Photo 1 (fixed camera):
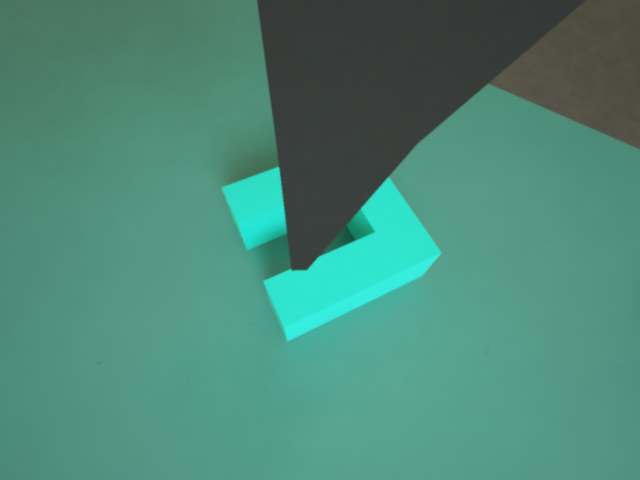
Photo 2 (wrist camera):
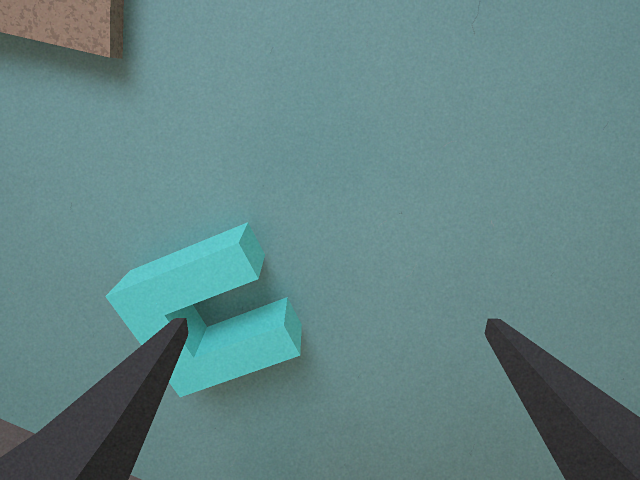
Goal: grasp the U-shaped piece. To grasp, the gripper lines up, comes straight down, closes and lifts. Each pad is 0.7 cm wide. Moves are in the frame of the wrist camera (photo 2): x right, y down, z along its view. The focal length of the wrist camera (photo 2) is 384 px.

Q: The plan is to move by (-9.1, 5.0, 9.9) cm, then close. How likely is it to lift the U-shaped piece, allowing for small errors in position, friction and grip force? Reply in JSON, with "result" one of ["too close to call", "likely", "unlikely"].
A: {"result": "unlikely"}

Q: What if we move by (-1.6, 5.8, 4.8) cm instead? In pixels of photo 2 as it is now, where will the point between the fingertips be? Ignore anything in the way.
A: (297, 430)

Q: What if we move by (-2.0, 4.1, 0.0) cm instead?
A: (275, 450)

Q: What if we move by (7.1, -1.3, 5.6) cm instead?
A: (484, 271)

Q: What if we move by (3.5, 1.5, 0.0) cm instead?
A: (444, 371)

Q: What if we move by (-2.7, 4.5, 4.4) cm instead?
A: (270, 404)

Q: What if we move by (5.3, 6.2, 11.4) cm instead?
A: (413, 384)

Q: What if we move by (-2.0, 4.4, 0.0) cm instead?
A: (275, 462)

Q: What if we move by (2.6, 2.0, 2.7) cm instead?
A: (399, 360)
